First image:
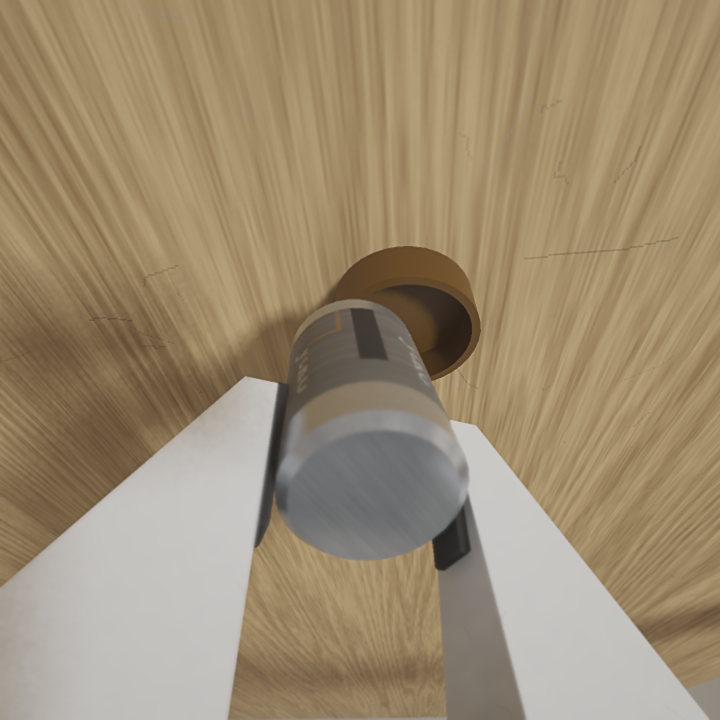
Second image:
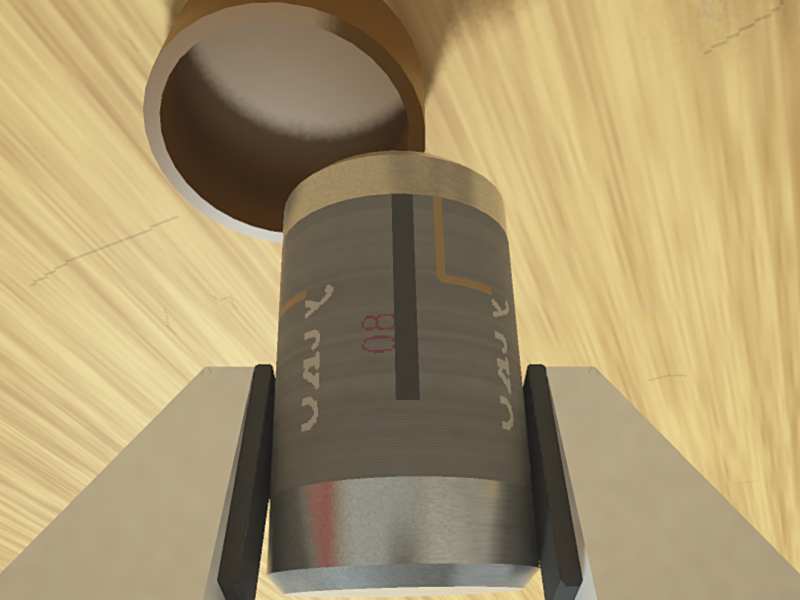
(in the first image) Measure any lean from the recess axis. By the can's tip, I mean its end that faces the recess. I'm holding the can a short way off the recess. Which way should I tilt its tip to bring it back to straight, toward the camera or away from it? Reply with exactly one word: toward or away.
toward
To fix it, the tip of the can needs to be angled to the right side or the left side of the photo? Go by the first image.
It needs to be angled to the right side.
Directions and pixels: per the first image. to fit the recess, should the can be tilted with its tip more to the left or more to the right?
right
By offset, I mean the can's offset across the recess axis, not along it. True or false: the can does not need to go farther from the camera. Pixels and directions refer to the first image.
False
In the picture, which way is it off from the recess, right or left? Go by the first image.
left
